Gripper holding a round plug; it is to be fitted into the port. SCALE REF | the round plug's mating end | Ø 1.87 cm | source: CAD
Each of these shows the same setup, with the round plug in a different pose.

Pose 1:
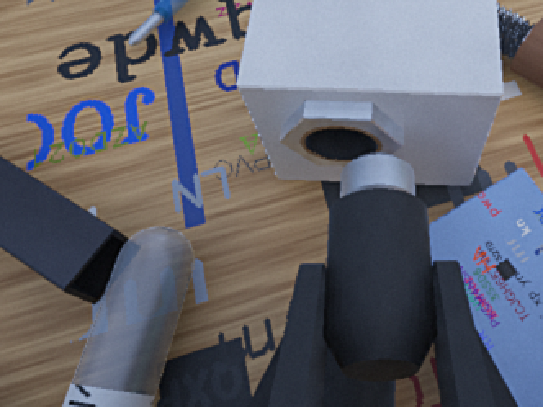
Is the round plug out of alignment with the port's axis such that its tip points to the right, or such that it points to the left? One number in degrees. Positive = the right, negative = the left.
-3
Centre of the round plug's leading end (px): (377, 167)
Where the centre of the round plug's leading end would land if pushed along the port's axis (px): (378, 146)

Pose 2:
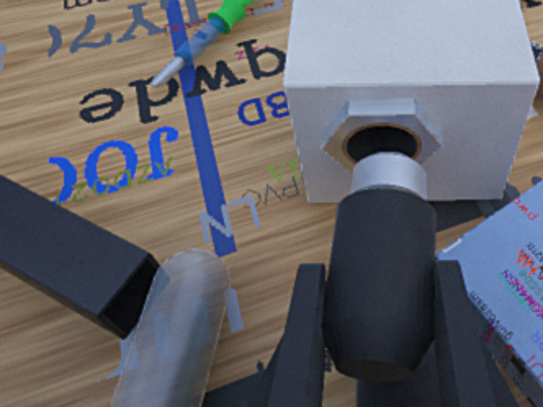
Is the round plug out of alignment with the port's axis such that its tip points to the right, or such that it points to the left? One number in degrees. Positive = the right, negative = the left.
5
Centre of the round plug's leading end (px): (390, 166)
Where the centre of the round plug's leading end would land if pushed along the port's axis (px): (389, 144)

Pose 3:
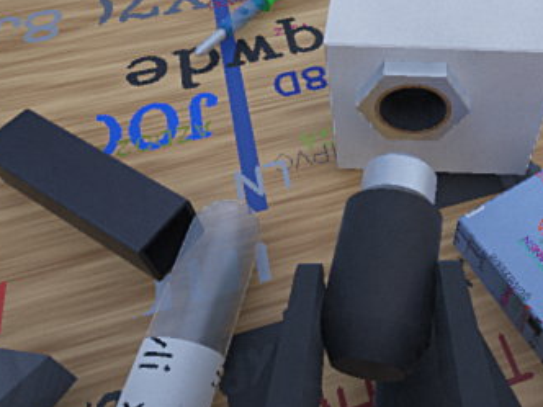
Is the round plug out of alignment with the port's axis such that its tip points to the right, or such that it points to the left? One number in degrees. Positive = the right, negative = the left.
6
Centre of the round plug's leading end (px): (401, 166)
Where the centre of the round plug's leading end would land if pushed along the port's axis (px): (403, 109)

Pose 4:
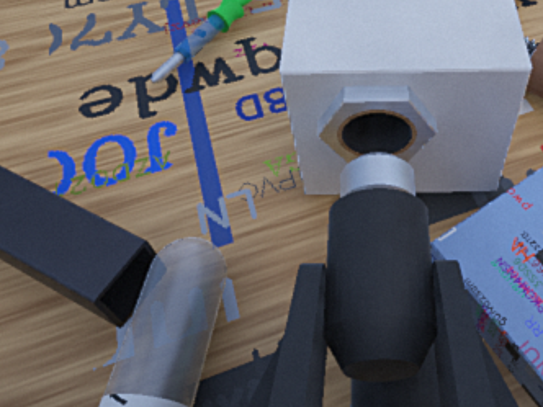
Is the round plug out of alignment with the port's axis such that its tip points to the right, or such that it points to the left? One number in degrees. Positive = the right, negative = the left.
0
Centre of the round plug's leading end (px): (377, 167)
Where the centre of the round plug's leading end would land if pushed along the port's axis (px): (377, 135)

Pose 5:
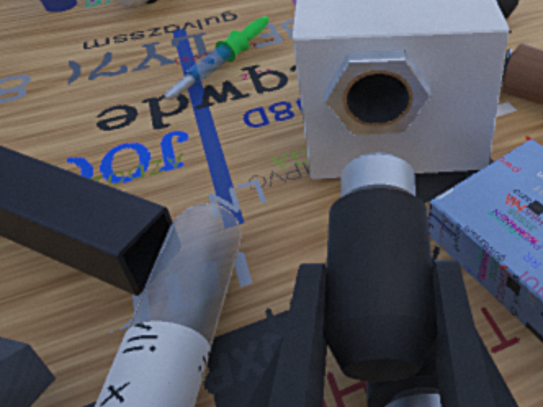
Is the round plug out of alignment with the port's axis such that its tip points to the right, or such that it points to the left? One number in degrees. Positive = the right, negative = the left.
3
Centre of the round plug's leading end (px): (377, 167)
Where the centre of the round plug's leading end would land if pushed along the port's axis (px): (371, 95)
